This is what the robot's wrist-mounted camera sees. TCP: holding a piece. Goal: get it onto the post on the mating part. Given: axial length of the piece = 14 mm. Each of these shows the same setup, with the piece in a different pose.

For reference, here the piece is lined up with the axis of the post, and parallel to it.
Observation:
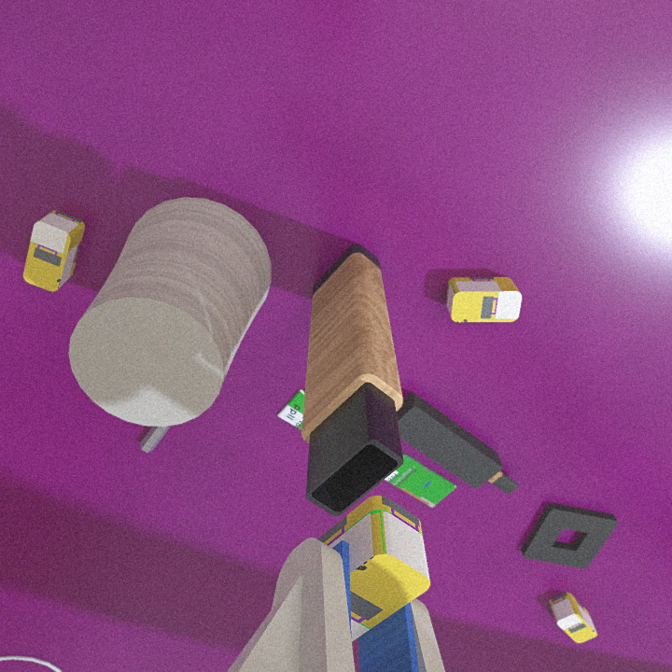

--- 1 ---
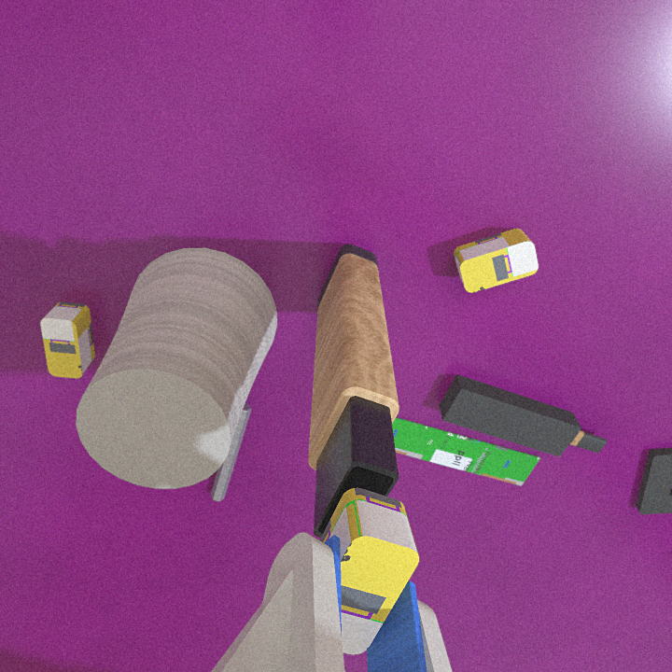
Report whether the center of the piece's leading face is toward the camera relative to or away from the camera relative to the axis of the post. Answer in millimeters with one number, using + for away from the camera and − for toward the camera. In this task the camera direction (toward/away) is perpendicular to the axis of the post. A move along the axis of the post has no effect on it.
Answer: 2.9
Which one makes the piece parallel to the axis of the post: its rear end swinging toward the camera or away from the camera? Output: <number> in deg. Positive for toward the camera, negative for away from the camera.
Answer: -8
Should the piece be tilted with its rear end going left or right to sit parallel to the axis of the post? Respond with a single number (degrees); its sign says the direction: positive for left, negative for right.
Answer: 5
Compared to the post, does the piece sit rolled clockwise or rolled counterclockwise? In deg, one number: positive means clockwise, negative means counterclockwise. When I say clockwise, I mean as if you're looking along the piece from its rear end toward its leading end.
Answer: 1
